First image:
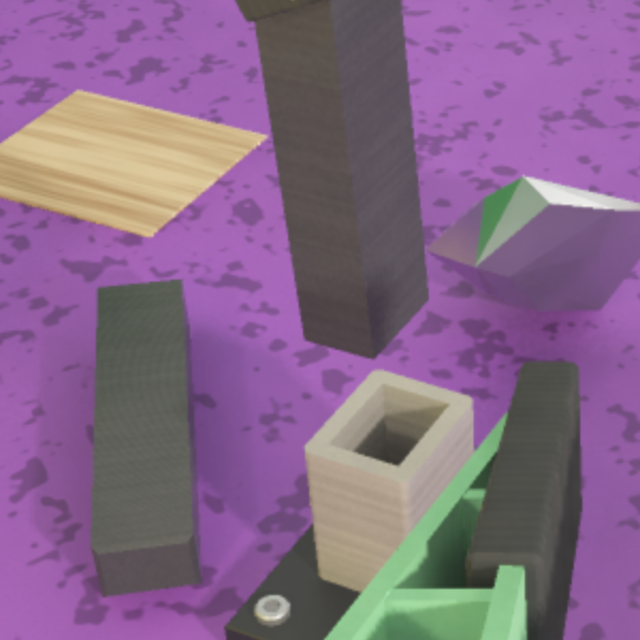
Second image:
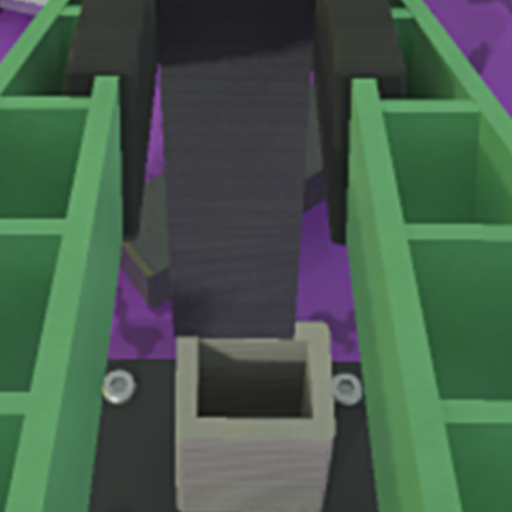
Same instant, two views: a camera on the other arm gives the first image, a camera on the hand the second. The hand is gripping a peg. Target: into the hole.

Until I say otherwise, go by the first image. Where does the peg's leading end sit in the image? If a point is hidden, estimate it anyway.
[368, 324]
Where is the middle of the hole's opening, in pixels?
[390, 423]
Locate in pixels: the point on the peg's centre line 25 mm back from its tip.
[350, 177]
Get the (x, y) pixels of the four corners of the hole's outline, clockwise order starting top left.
[382, 383], [450, 403], [398, 466], [328, 444]
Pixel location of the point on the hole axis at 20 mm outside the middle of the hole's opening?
[382, 319]
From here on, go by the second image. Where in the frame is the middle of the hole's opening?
[254, 378]
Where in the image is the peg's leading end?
[233, 303]
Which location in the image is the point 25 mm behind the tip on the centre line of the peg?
[234, 197]
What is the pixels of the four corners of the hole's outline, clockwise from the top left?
[197, 338], [309, 340], [313, 419], [196, 417]
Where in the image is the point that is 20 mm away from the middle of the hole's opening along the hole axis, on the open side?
[258, 310]
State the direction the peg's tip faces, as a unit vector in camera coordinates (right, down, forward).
[0.02, 0.71, 0.70]
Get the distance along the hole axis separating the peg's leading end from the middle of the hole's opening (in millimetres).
21 mm
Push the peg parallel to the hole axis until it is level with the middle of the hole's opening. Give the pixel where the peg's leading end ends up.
[230, 375]
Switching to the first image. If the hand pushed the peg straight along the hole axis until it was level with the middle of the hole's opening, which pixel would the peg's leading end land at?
[377, 435]
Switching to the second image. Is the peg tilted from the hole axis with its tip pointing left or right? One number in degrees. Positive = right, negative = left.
1
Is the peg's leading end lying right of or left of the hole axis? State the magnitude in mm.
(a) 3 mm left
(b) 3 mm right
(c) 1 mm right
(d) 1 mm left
a
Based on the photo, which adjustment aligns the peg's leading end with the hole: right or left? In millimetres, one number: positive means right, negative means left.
3
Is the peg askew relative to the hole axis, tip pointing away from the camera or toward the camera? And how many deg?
toward, 2°
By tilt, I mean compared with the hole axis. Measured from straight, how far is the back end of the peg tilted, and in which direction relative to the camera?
2°, away from the camera
